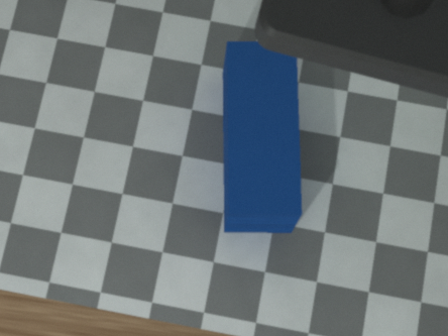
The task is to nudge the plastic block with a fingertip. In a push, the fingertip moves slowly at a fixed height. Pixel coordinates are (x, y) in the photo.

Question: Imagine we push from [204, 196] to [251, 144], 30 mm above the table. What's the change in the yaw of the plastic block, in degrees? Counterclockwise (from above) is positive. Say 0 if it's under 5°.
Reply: 13
